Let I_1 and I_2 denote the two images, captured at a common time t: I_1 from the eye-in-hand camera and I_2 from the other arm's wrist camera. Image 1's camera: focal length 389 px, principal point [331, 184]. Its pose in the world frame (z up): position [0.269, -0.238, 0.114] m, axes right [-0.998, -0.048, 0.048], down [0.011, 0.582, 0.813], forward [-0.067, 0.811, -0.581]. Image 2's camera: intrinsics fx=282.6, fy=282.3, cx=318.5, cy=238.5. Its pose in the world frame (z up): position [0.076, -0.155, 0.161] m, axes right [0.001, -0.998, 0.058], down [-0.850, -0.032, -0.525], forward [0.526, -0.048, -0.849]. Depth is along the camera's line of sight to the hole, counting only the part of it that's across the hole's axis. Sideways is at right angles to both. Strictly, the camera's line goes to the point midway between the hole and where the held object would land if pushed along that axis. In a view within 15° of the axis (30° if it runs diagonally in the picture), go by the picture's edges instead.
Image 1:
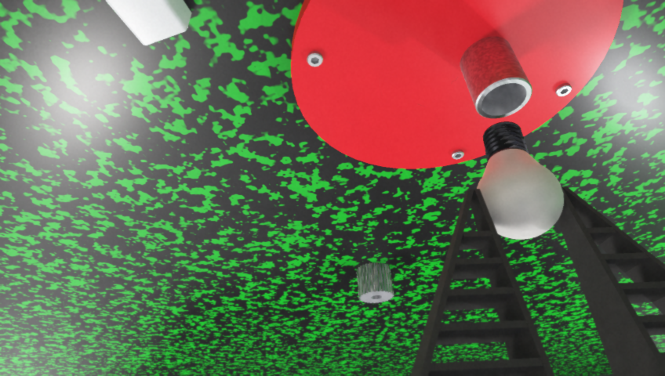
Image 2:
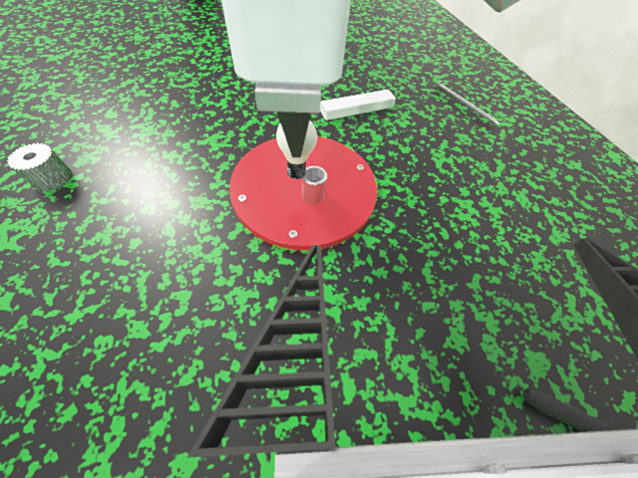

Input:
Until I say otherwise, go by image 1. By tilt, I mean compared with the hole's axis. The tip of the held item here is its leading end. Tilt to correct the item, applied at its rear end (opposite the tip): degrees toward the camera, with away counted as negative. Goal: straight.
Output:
-5°
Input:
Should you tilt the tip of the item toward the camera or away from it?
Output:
toward
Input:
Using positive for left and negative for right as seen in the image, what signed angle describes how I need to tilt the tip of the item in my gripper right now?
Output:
6°
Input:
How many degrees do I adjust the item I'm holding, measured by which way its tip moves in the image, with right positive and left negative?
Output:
-6°
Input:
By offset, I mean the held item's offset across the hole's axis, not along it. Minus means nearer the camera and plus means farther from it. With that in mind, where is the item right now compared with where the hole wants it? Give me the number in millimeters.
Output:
+11.3 mm
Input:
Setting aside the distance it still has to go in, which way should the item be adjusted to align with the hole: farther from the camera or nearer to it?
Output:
Nearer
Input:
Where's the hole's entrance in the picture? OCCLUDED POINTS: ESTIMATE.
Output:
[503, 100]
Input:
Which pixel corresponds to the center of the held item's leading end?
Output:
[501, 133]
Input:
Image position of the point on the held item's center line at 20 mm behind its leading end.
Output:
[513, 182]
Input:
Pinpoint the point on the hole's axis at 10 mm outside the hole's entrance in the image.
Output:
[514, 123]
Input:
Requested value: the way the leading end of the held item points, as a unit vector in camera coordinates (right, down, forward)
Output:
[0.09, -0.80, 0.60]
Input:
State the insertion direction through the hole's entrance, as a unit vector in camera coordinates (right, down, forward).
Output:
[-0.05, -0.81, 0.58]
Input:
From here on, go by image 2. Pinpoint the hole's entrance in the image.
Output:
[314, 174]
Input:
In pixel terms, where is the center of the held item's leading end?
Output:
[296, 174]
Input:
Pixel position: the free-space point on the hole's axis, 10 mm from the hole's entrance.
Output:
[315, 163]
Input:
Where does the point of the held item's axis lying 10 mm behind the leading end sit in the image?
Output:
[296, 160]
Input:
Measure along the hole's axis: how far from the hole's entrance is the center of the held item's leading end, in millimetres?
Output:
2.9 mm
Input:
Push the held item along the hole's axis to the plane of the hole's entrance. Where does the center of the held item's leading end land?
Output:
[296, 177]
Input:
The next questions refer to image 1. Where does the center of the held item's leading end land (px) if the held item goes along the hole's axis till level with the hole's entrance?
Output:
[498, 127]
